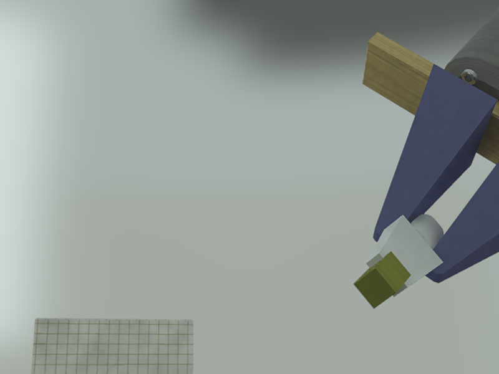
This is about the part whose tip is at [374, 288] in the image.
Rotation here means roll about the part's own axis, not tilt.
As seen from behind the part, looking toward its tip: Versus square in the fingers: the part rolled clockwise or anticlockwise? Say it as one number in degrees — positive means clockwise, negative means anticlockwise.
-19

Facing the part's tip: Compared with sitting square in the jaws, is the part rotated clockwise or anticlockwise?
Clockwise

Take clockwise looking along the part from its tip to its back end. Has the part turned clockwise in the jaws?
Yes
